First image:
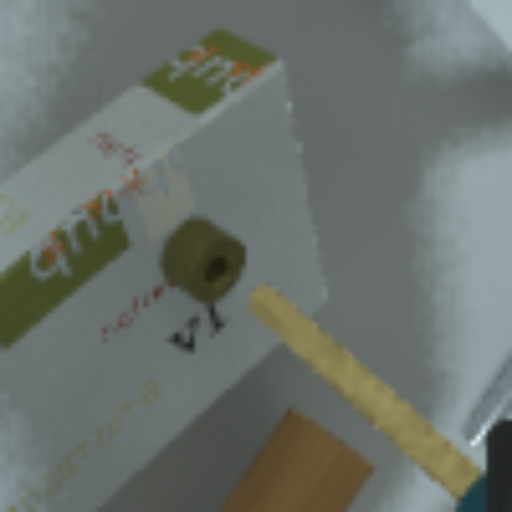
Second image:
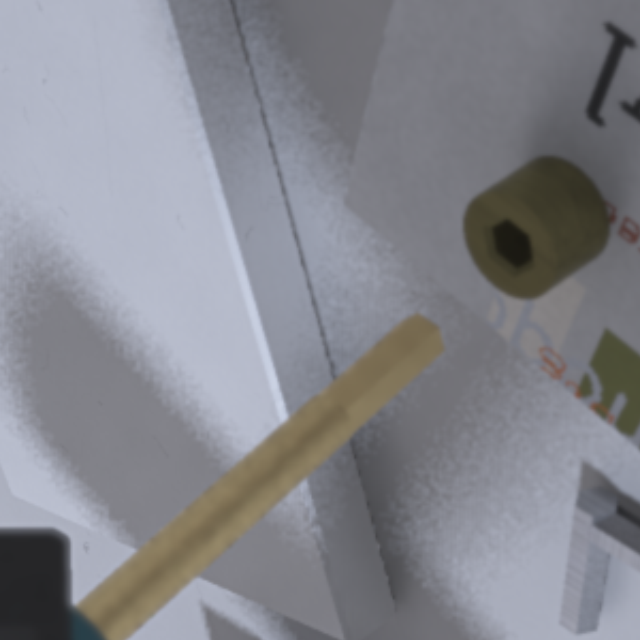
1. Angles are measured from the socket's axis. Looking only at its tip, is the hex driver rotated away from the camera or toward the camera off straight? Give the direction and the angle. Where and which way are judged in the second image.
Away from the camera, 3°

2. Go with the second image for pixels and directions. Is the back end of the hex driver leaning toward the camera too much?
Yes

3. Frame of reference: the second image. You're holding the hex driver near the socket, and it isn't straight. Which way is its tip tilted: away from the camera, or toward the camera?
away

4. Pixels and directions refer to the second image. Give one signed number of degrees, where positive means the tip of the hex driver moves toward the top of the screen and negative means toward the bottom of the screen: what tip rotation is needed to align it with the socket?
-6

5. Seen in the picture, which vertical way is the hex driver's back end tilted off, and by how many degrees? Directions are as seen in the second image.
Down, 6°

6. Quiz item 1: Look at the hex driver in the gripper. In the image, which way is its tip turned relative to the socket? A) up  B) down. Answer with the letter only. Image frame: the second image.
A

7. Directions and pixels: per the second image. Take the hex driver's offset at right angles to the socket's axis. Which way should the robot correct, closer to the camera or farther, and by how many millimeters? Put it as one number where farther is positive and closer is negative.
-1.7 mm

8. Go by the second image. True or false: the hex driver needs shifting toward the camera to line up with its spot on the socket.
True

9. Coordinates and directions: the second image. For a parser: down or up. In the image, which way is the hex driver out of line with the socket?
down
